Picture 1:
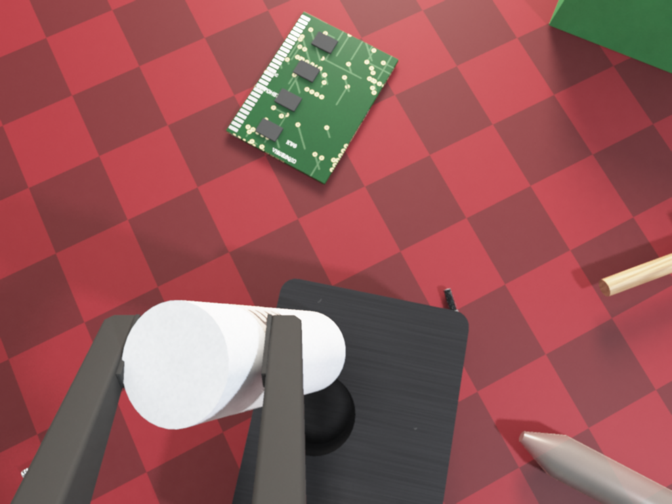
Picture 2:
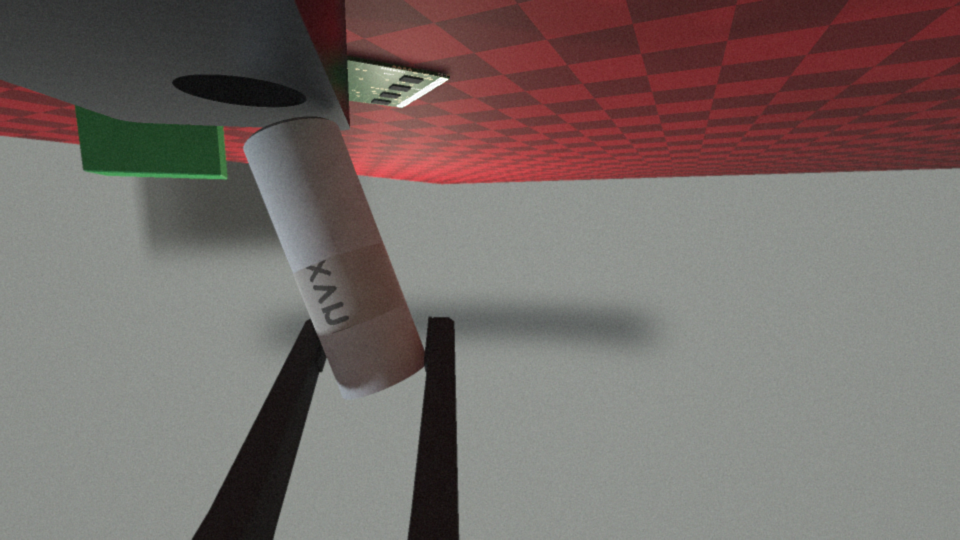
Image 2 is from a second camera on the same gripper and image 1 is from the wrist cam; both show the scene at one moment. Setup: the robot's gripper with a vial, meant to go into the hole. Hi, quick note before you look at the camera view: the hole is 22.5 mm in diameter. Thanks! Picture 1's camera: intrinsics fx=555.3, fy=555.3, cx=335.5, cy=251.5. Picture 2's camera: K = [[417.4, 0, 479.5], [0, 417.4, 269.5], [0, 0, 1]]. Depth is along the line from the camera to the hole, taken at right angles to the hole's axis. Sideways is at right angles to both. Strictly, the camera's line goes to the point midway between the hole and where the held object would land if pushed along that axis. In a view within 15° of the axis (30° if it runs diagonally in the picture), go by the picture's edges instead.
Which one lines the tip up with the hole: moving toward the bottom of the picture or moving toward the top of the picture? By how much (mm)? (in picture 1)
down, 16.9 mm

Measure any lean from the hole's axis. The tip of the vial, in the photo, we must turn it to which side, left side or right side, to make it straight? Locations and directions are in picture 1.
left

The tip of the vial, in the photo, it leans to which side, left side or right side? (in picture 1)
right

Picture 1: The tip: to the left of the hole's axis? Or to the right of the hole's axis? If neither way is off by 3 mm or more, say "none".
none

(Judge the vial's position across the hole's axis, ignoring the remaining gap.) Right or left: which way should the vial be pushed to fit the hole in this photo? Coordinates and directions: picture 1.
It should be pushed to the right.

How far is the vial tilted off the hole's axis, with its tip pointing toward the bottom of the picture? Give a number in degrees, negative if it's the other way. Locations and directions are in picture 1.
-4

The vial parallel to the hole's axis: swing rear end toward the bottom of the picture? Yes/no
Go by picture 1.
no
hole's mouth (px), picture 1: [315, 413]
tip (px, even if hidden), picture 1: [309, 351]
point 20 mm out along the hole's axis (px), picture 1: [313, 419]
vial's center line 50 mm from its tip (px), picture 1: [210, 360]
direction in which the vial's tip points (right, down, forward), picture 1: [0.33, 0.13, 0.93]
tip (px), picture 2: [291, 135]
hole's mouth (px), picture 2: [243, 93]
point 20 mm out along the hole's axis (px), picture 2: [251, 197]
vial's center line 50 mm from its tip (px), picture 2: [369, 332]
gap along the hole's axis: 5.0 mm
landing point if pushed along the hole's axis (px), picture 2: [290, 113]
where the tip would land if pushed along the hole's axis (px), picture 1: [309, 351]
